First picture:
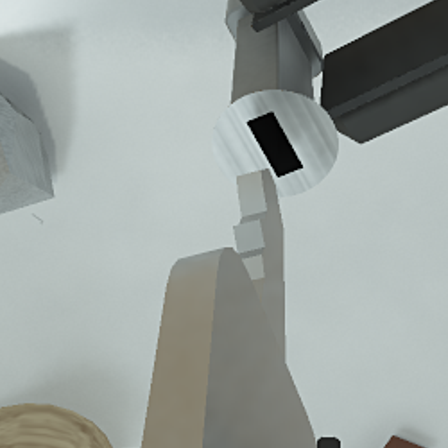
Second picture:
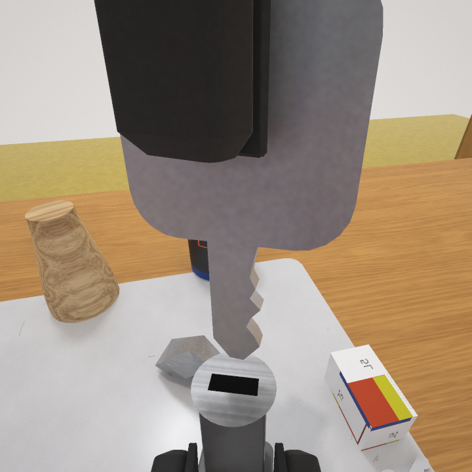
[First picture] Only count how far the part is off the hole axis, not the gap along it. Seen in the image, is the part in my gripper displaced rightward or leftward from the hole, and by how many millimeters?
Leftward, 1.4 mm
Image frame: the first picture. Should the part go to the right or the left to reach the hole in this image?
The right
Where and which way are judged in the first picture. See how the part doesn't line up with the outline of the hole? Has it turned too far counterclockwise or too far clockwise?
clockwise
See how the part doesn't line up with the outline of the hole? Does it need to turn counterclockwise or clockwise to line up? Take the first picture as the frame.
counterclockwise
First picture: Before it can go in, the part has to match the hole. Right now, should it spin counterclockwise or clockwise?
counterclockwise
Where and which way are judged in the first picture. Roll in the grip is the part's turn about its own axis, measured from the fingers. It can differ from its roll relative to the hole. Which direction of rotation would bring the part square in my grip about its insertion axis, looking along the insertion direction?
Clockwise
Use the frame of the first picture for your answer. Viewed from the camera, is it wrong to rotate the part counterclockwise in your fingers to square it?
Yes
